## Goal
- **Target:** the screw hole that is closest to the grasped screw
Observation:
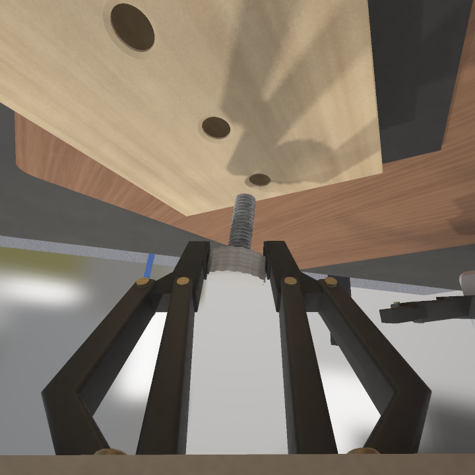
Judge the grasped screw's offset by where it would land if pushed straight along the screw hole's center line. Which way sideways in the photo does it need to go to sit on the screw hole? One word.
right
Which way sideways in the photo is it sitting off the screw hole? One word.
left
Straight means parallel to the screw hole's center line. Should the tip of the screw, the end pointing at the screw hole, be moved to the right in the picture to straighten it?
No
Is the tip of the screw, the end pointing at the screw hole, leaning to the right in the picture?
Yes
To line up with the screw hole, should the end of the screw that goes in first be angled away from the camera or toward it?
toward
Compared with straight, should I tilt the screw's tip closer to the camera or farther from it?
Closer to the camera.
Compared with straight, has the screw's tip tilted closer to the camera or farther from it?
Farther from the camera.
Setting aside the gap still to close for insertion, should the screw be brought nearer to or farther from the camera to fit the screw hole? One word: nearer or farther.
nearer
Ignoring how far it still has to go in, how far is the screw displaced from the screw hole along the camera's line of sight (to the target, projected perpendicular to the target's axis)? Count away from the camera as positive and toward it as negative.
+3.8 mm
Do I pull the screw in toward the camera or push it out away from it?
Pull it in toward the camera, 3.8 mm.
